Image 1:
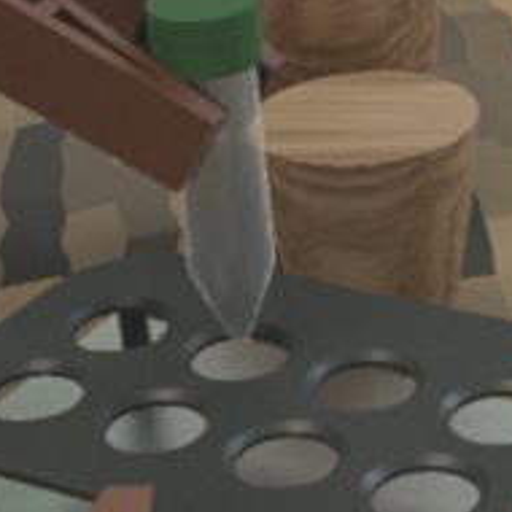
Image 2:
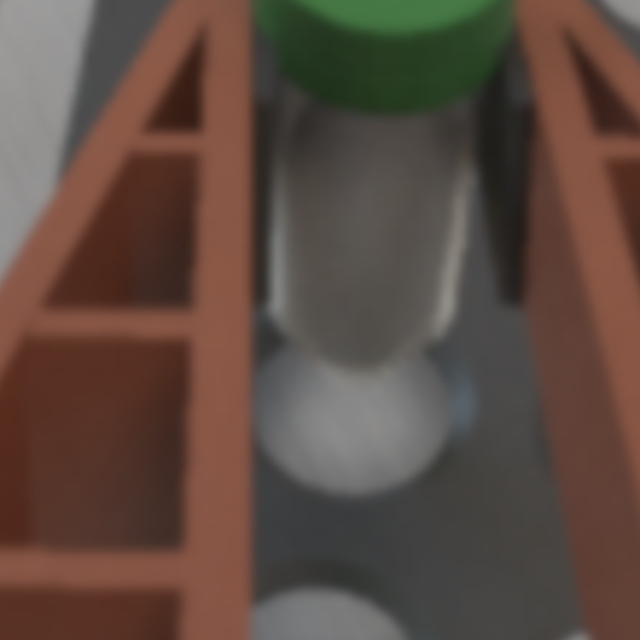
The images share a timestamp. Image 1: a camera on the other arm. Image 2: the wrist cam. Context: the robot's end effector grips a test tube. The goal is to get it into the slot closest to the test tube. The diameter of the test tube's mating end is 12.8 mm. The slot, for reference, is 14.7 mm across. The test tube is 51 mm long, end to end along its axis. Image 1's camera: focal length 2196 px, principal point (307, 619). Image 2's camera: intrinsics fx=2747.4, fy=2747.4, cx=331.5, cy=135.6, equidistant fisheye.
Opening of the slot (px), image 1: (238, 350)
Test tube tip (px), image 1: (239, 334)
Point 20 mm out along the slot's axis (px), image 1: (224, 228)
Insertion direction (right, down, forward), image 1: [0.08, 0.81, 0.58]
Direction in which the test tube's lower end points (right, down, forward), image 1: [0.08, 0.81, 0.58]
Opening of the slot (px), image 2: (352, 396)
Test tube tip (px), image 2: (354, 372)
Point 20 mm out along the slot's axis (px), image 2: (364, 250)
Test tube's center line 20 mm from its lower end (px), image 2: (366, 221)
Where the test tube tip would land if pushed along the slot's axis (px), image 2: (352, 390)
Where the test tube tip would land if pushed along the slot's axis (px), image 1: (241, 350)
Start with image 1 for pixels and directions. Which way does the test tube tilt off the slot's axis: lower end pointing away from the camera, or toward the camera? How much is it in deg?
Away, 0.1 degrees
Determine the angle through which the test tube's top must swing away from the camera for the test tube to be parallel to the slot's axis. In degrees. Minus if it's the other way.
+0.1
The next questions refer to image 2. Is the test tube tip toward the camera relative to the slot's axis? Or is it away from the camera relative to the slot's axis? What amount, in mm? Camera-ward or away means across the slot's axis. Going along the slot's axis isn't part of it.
Away, 0.5 mm
